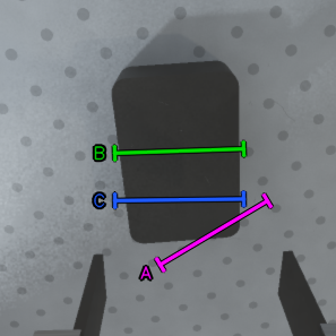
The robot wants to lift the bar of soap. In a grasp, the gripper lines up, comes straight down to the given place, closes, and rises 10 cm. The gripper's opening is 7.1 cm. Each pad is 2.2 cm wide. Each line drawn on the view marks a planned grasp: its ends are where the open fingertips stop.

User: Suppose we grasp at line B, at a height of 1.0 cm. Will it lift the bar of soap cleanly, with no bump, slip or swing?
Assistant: Yes
